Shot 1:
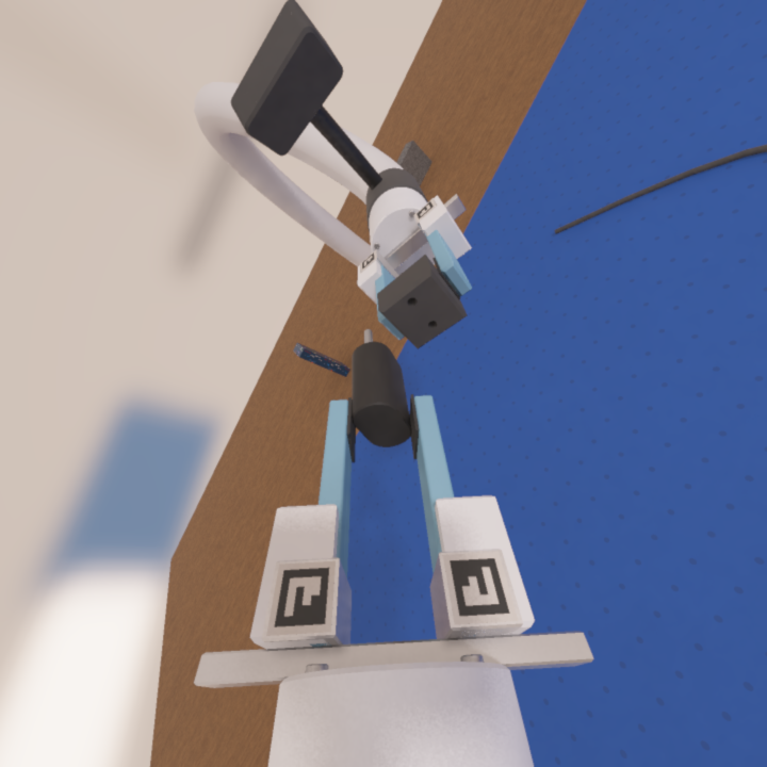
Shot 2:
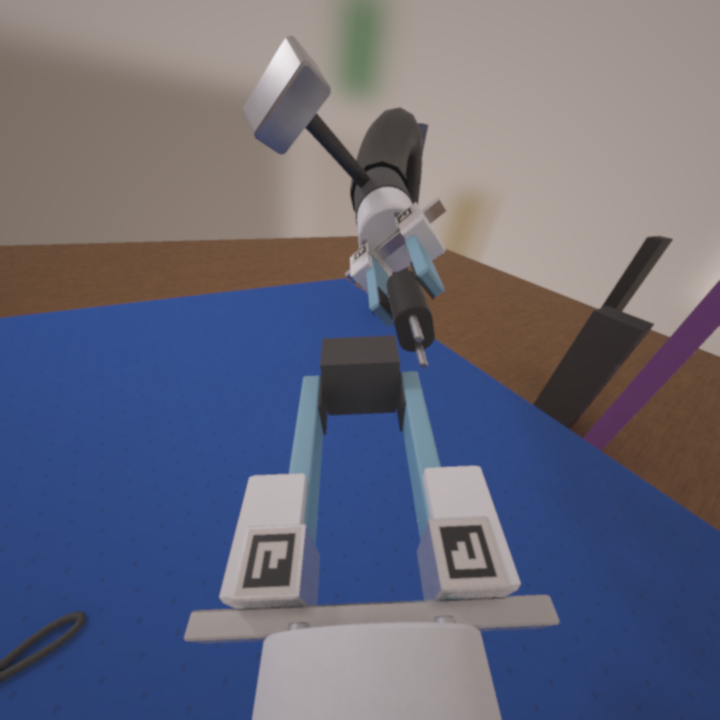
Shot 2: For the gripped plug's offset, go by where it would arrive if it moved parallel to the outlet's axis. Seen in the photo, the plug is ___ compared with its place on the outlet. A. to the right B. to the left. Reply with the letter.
A

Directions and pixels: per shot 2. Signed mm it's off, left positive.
-32 mm

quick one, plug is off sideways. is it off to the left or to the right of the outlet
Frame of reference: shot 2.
to the right
